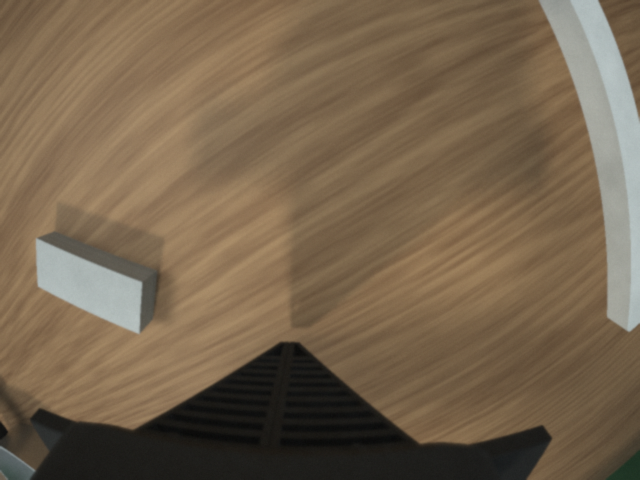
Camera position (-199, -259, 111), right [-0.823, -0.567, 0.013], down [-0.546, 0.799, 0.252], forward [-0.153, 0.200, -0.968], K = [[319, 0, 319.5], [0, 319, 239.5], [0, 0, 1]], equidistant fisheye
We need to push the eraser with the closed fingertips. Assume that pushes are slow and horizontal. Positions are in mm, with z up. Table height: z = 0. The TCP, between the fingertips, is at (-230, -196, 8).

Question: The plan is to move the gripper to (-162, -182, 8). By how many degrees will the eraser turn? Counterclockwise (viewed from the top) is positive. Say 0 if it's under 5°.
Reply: 10

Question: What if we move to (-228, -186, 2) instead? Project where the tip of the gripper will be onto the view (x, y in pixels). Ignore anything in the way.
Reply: (274, 355)

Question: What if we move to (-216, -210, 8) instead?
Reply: (278, 304)
